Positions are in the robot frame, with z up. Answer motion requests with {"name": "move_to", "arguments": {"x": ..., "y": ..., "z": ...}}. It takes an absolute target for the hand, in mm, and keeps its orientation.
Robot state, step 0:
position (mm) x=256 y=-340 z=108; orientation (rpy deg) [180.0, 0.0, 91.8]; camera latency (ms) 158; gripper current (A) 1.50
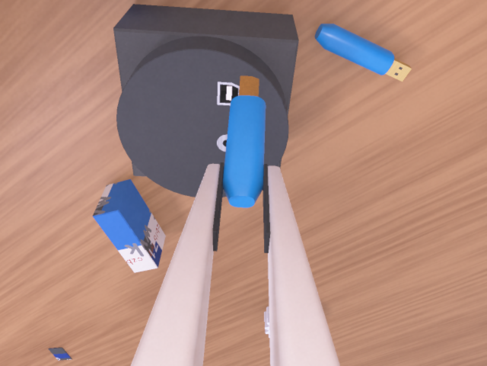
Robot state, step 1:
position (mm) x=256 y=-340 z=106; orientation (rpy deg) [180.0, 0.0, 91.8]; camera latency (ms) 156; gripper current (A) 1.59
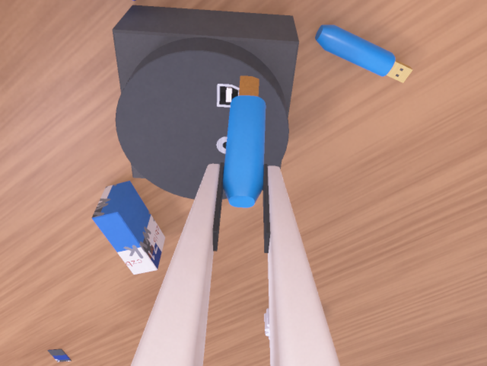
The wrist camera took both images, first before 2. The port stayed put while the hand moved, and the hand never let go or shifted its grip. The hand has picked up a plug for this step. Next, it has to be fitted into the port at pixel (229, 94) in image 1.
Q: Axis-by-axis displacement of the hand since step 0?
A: x=0 y=0 z=-2

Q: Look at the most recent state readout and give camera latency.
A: 156 ms

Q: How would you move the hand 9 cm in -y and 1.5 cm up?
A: {"name": "move_to", "arguments": {"x": 256, "y": -430, "z": 121}}
